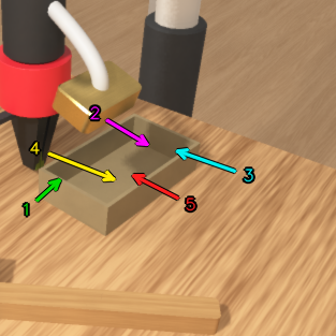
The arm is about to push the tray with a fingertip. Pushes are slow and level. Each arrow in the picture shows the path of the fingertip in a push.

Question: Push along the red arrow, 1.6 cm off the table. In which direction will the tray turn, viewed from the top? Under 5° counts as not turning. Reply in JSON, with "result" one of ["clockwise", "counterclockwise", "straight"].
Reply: {"result": "straight"}
